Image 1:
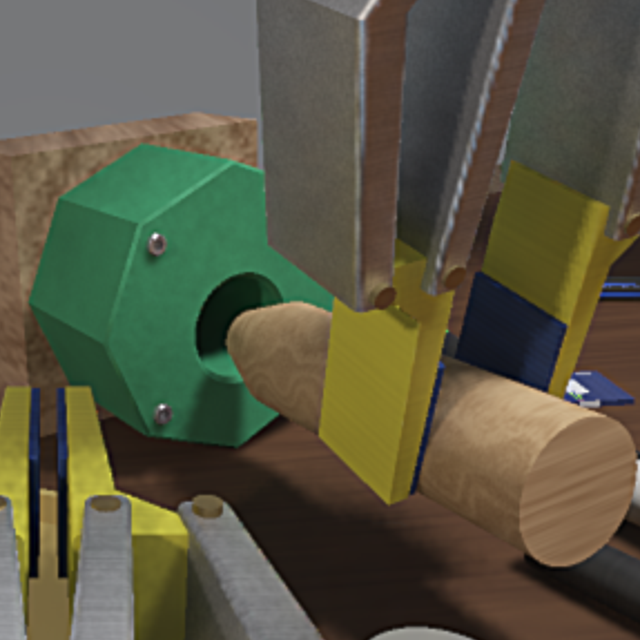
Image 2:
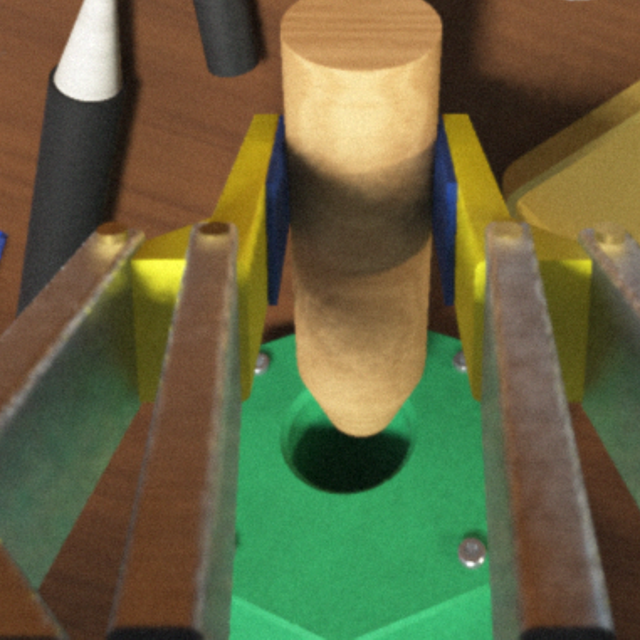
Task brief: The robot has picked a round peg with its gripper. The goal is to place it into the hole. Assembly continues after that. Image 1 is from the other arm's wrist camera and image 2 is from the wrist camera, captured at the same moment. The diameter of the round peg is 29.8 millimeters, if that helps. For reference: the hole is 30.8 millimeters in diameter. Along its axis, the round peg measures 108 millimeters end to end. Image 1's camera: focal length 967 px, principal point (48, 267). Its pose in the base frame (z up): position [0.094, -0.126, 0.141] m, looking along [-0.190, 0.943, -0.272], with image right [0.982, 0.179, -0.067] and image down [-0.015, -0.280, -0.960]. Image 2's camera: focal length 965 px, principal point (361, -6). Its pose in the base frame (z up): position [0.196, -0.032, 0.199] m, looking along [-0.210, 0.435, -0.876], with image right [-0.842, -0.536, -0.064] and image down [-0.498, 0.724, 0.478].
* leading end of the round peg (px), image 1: (251, 338)
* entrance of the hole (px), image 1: (240, 328)
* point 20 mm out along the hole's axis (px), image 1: (285, 347)
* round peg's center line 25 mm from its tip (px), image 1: (305, 363)
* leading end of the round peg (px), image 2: (361, 405)
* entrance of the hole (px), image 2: (348, 430)
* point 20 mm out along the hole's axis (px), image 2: (340, 374)
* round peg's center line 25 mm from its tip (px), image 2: (361, 334)
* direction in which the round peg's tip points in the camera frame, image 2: [0.00, 0.86, 0.51]
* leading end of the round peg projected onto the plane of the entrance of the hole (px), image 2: (364, 432)
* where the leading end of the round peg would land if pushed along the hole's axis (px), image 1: (229, 328)
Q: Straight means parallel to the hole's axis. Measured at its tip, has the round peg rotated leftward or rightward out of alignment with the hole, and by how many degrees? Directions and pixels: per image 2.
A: Leftward, 5°
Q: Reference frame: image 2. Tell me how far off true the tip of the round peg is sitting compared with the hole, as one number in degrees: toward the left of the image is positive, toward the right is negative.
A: 5°
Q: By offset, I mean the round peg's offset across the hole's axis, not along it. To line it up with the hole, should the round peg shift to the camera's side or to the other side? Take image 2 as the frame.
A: the other side
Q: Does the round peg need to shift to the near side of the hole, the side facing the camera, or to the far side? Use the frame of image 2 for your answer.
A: far
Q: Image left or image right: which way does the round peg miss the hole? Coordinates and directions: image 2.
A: Image right
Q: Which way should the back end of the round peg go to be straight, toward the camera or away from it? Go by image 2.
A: Away from the camera, by 3°.
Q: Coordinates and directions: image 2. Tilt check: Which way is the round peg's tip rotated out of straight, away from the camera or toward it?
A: The tip is rotated 3° away from the camera.
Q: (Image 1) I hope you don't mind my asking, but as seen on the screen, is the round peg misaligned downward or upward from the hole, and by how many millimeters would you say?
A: Downward, 1.3 mm
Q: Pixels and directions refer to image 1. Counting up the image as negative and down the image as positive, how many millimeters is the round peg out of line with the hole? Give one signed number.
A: +1.3 mm
